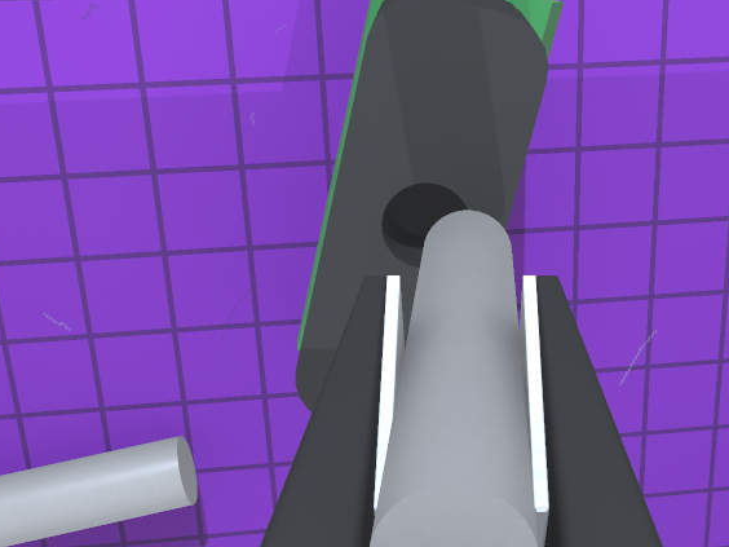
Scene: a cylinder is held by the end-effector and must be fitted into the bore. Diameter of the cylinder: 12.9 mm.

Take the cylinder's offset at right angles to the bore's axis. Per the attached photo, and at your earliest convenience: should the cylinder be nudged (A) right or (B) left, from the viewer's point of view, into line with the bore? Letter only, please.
B
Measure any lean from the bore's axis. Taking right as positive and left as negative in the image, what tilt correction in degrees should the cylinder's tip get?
-2°
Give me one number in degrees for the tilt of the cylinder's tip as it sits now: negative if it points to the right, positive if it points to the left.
-2°
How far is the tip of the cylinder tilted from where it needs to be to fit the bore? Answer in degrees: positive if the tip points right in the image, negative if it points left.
+2°
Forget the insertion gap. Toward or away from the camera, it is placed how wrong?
Too far away from the camera
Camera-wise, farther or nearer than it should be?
Farther
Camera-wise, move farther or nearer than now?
Nearer
